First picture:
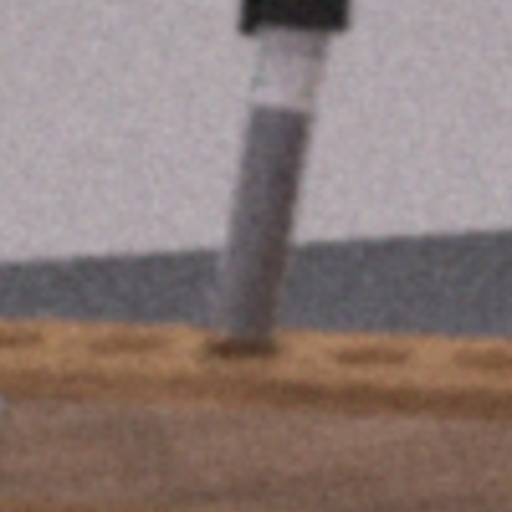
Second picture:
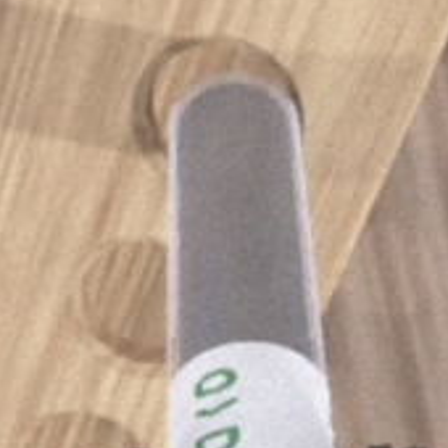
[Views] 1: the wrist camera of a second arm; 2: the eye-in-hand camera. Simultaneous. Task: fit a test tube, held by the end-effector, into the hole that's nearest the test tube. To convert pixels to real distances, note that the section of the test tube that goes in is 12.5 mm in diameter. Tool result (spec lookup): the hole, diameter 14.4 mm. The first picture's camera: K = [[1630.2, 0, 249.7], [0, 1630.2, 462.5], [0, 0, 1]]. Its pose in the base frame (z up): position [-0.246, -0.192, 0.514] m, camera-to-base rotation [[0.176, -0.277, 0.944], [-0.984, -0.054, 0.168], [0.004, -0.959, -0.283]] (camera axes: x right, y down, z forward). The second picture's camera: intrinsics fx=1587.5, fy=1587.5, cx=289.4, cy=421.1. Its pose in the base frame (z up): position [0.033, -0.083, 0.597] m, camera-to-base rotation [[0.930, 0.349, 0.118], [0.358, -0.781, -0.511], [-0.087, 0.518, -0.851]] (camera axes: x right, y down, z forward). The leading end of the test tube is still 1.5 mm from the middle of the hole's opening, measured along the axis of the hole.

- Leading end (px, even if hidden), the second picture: (233, 122)
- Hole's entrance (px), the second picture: (217, 120)
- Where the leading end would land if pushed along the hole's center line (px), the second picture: (234, 116)
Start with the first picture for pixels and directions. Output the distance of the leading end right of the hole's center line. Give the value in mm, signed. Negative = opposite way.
-1
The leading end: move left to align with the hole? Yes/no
No
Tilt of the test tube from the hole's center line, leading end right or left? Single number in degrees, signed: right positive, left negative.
-10
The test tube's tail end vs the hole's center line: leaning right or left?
Right
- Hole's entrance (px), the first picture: (245, 348)
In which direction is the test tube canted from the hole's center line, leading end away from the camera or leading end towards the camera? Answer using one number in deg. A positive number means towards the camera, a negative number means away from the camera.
10
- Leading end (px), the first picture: (241, 337)
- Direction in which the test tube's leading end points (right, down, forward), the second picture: [-0.06, -0.68, 0.73]
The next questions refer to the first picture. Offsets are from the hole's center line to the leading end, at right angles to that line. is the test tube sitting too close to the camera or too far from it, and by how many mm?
too far from the camera, 2 mm
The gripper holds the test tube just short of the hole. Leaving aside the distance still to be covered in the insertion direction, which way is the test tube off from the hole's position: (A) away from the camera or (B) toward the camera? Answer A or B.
A
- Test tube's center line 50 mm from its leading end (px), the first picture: (290, 57)
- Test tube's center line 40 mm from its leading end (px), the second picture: (248, 400)
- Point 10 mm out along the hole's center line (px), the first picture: (245, 292)
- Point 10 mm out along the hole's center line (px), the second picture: (203, 158)
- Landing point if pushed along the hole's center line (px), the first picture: (241, 346)
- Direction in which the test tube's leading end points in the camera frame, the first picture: [-0.17, 0.98, 0.11]
